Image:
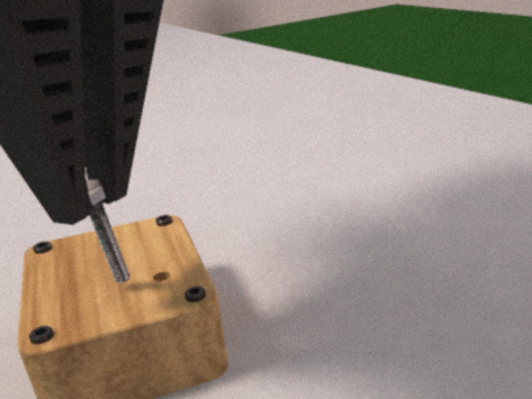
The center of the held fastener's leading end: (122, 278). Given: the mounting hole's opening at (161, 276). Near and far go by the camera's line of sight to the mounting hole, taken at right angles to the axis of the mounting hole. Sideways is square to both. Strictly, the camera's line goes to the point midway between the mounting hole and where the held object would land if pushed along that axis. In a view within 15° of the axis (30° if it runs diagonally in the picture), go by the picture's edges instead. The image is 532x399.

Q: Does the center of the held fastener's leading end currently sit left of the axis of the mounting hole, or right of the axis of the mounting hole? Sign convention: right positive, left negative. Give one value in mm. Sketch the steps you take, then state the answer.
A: Leading end at (122, 278), mounting hole at (161, 276)
Gap along the axis ≈ 2.9 mm
Pushed straight in, it lands at (125, 288)
Its miss has a component of 38.2 px left
Scale that way ≈ 3.96 px/mm
Offset = 38.2 / 3.96 = 9.6 mm
Answer: -9.6
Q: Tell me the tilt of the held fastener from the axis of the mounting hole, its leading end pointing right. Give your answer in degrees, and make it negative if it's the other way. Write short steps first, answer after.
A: Leading end at (122, 278)
20 mm back along its center line: (98, 215)
If it were straight, that would be at (105, 209)
The difference has a component of 8.4 px left
At about 4.43 px/mm, that's 8.4 / 4.43 = 1.9 mm
Its rear end leans asin(1.9 / 20) = 5° that way, so its leading end points right
Answer: 5
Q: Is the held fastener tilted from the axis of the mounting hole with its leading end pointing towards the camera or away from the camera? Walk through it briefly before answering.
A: If it were straight, the held fastener would be seen about 59° from end-on
It's seen about 53° from end-on
Its rear end leans 59 - 53 = 6° towards the camera, so its leading end points away from the camera
Answer: Away
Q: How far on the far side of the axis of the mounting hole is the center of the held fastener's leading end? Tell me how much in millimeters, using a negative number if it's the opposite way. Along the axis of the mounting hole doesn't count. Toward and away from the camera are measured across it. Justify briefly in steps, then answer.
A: Leading end at (122, 278), mounting hole at (161, 276)
Gap along the axis ≈ 2.9 mm
Pushed straight in, it lands at (125, 288)
Its miss has a component of 3.0 px towards the camera
Scale that way ≈ 1.99 px/mm
Offset = 3.0 / 1.99 = 1.5 mm
Answer: -1.5
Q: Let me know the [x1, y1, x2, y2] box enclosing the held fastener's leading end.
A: [115, 273, 130, 283]
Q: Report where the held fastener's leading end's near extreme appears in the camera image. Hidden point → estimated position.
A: (123, 283)
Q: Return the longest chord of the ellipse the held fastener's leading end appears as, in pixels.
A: 16
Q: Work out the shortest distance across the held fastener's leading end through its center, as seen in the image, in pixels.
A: 9
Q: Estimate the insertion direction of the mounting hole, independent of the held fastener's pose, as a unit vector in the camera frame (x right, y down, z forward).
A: [0.06, 0.88, 0.47]
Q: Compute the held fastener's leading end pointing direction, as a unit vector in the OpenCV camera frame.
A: [0.11, 0.80, 0.59]
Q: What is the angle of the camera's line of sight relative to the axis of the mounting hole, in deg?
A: 59
